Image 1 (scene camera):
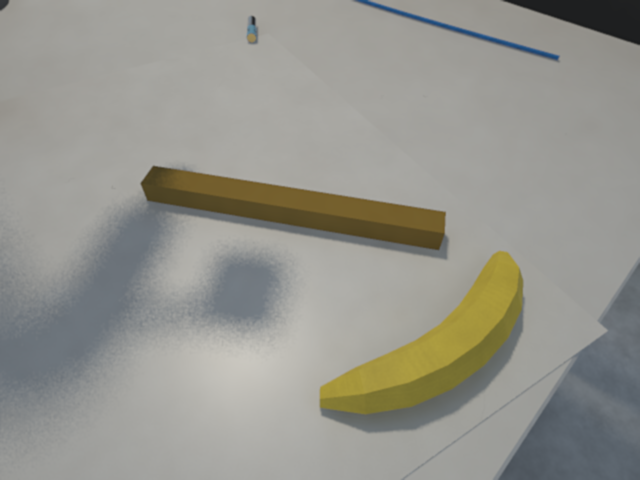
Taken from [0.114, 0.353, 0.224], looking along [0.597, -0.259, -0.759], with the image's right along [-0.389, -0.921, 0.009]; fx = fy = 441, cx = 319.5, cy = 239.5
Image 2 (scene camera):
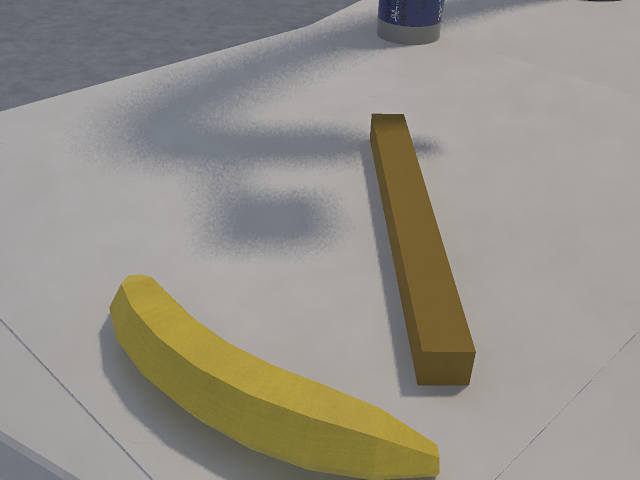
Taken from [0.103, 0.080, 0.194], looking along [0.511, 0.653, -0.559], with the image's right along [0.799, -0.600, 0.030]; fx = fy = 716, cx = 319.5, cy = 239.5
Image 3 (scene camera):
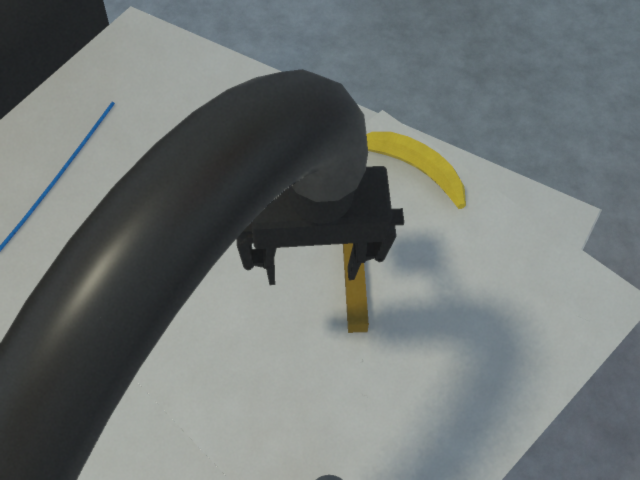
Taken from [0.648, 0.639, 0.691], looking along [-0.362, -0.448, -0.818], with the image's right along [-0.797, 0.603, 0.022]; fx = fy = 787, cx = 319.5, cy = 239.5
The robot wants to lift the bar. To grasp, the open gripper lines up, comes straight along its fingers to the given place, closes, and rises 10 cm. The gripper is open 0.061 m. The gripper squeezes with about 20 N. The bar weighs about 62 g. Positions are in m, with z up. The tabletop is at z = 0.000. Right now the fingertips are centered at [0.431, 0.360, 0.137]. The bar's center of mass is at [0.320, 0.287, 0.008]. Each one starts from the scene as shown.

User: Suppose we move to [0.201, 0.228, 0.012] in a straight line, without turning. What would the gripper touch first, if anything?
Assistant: The banana

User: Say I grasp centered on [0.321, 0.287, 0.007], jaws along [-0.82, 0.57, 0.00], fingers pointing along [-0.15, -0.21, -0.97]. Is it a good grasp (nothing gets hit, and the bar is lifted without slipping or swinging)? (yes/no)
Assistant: yes

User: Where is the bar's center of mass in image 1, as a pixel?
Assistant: [289, 206]

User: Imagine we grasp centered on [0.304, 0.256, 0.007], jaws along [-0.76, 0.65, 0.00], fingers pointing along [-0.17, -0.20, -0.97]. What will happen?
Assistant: It's held firmly, and lifts cleanly.

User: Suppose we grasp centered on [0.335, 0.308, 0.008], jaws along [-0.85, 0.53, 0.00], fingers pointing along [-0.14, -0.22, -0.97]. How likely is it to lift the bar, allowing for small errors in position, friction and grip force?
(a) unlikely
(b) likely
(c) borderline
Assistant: b

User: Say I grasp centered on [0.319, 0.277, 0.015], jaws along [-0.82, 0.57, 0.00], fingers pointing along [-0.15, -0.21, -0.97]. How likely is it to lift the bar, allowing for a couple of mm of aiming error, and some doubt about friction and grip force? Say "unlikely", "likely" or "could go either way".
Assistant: could go either way
